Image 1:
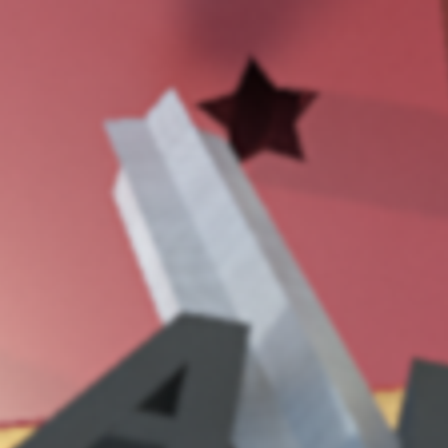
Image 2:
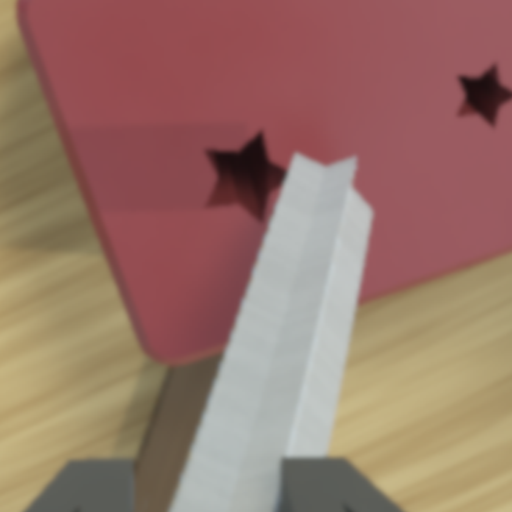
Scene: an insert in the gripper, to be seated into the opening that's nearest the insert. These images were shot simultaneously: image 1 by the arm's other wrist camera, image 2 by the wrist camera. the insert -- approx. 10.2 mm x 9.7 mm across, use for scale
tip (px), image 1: (160, 148)
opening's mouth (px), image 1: (259, 117)
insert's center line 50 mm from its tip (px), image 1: (260, 359)
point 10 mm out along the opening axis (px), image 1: (251, 157)
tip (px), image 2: (324, 193)
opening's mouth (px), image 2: (246, 177)
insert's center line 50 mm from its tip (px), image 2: (251, 461)
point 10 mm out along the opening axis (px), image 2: (252, 202)
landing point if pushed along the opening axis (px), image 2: (313, 169)
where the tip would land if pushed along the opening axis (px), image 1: (173, 108)

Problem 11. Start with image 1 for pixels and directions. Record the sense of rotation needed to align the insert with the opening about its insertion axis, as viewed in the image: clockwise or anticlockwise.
anticlockwise

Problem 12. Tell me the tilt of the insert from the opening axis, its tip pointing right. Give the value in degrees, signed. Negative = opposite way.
-12

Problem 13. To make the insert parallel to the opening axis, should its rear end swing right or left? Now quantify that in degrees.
left, 12°

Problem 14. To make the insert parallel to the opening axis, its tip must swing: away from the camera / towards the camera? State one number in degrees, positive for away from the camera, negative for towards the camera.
-8

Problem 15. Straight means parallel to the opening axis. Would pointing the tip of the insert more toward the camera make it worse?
No

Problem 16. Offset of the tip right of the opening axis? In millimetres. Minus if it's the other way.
-7

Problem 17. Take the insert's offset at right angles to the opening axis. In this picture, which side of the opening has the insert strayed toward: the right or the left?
It has strayed toward the left.
